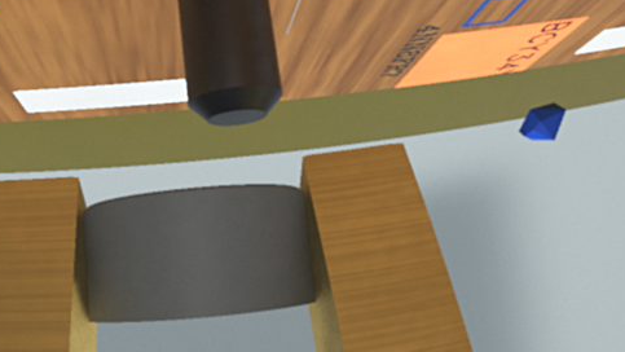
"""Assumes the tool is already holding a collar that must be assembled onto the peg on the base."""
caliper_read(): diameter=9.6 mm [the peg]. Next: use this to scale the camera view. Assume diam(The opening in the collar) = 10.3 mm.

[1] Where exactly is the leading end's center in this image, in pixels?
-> (193, 203)
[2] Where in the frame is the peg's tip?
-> (237, 118)
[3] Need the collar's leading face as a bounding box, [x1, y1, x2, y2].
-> [83, 183, 303, 218]
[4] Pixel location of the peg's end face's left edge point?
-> (207, 121)
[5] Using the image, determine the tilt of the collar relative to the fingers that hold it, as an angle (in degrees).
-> 28.9
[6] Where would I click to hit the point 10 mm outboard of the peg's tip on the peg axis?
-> (248, 217)
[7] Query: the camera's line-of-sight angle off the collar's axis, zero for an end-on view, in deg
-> 82.5
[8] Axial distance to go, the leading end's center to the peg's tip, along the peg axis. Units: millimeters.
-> 7.5 mm
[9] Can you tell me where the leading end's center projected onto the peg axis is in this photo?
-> (245, 192)
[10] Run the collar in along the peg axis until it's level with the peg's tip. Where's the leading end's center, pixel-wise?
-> (187, 133)
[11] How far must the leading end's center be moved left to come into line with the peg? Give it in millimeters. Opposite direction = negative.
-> -5.2
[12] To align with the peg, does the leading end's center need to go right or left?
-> Right
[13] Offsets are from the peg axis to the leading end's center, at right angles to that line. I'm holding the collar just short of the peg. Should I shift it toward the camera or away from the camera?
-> I should shift it toward the camera.
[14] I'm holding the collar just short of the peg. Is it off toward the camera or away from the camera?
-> It's off away from the camera.
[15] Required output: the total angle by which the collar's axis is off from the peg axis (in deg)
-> 0.1
